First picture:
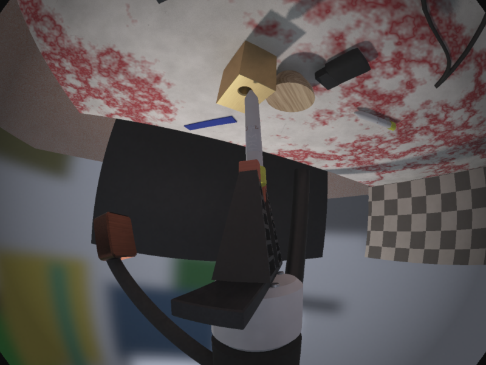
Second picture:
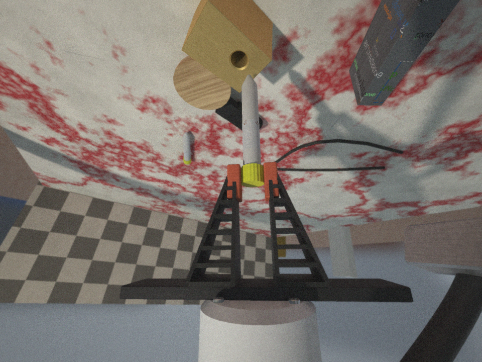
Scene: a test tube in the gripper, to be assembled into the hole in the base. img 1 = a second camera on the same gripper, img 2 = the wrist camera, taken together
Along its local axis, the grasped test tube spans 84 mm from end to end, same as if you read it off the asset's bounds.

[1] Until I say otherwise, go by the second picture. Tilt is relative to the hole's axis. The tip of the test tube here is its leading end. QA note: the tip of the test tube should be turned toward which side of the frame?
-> Right
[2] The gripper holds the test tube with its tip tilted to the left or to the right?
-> The tip is tilted to the left.
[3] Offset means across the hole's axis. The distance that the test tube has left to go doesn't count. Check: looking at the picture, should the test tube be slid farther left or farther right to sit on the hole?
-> Farther left
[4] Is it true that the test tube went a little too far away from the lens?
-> Yes
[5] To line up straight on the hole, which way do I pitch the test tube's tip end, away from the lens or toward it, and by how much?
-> Away from the lens, 8°
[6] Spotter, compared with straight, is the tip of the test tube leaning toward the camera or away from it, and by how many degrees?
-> Toward the camera, 8°
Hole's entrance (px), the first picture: [245, 91]
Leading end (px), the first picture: [250, 91]
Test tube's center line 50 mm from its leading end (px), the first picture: [253, 139]
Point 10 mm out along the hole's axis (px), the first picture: [244, 99]
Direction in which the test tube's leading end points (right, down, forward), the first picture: [-0.02, -0.95, 0.31]
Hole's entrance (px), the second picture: [238, 60]
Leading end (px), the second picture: [249, 76]
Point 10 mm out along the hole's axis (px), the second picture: [237, 69]
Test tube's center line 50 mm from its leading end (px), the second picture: [251, 135]
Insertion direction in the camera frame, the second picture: [0.08, -0.90, 0.44]
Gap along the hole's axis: 6.5 mm
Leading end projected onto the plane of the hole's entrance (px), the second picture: [249, 70]
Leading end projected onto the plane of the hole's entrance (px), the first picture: [251, 85]
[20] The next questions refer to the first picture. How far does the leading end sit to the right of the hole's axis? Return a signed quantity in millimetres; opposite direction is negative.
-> 4.8
